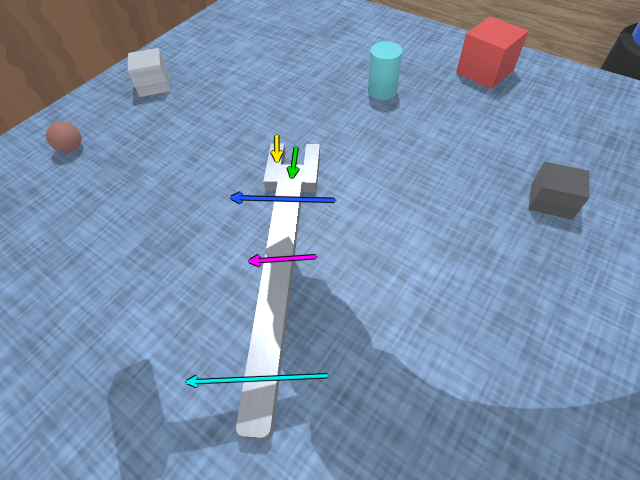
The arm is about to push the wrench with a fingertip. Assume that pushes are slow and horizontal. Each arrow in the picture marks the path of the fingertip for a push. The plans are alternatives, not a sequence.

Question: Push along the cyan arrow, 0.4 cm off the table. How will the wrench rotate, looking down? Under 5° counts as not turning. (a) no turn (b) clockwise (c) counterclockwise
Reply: b

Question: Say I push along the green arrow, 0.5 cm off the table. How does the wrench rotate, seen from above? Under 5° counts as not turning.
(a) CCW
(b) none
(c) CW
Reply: b

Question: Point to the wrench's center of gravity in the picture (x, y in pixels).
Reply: (281, 248)
